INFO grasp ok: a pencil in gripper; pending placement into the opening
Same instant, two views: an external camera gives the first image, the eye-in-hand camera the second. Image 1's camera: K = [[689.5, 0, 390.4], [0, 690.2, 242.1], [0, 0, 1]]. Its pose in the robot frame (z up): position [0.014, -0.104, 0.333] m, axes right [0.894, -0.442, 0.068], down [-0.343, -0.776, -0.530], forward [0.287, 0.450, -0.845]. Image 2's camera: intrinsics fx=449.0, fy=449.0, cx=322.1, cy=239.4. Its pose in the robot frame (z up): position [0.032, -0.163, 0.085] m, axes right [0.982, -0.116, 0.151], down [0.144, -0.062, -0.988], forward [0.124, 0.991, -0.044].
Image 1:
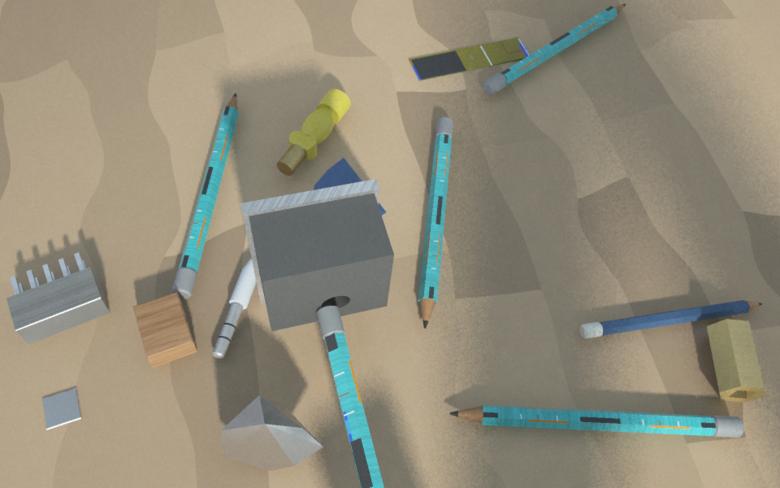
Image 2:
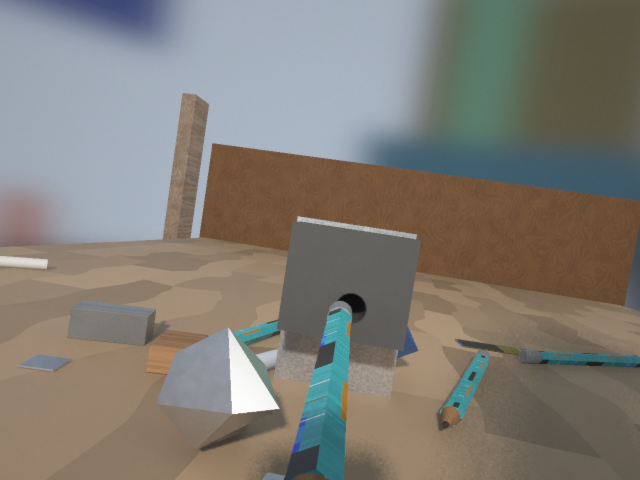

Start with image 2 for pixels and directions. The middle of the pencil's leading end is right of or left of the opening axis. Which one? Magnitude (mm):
left, 4.6 mm
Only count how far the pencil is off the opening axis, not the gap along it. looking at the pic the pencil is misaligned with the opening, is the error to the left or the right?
to the left
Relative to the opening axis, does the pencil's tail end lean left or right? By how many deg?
0 degrees
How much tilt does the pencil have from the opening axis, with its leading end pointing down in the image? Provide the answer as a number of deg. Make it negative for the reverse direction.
-1
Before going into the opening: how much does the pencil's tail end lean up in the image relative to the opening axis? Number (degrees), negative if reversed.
-1
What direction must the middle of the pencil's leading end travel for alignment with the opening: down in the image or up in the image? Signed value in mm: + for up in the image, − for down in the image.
1.4
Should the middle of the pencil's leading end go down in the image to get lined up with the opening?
no
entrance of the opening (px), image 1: [336, 303]
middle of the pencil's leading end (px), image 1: [327, 309]
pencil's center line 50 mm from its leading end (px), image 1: [353, 412]
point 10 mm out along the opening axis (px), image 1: [341, 322]
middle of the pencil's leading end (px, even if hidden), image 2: [340, 312]
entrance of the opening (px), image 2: [350, 308]
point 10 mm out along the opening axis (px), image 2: [350, 313]
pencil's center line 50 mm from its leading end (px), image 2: [335, 345]
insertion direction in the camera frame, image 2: [0.07, -0.03, 1.00]
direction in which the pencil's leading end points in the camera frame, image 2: [0.07, -0.06, 1.00]
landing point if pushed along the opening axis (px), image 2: [340, 311]
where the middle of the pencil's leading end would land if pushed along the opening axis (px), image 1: [326, 307]
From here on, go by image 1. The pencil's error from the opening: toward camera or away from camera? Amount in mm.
Away from camera, 1.6 mm.
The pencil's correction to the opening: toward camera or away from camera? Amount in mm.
Toward camera, 1.6 mm.
